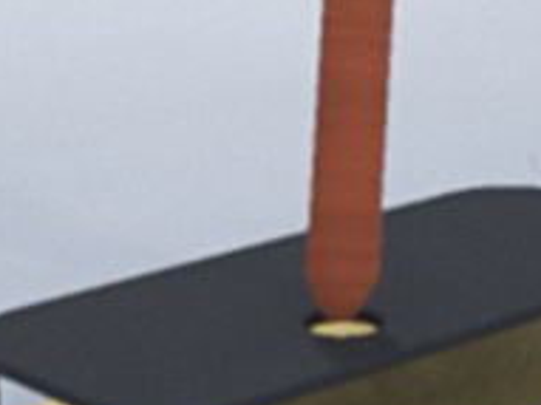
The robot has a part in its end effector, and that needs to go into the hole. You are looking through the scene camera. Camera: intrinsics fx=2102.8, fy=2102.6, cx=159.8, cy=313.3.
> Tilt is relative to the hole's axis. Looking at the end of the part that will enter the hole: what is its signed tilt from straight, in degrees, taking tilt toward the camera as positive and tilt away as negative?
21.4°
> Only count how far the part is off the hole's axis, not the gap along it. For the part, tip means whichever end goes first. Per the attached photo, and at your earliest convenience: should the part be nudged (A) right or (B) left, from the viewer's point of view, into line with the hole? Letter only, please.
A
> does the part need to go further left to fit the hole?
no
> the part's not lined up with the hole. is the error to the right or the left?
to the left
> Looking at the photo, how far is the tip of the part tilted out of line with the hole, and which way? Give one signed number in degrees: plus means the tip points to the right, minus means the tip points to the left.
-4.3°
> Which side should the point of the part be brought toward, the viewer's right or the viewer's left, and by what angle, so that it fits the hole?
The viewer's right, 4.3°
